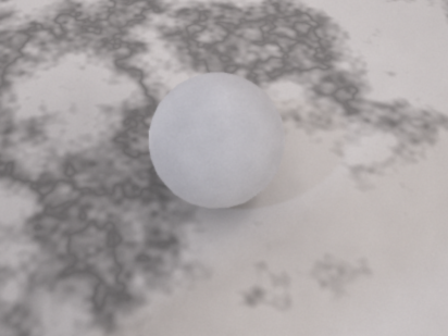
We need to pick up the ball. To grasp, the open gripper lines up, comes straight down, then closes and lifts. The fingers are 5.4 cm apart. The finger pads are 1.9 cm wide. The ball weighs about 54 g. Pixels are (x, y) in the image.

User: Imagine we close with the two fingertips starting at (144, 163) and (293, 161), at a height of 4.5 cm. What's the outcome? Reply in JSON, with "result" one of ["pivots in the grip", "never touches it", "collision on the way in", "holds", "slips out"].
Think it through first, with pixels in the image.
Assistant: Way in: clear.
The fingers overlap it by 0.5 cm from their tips.
They meet a corner or a slope.
That's too steep for friction to hold.
Answer: {"result": "slips out"}
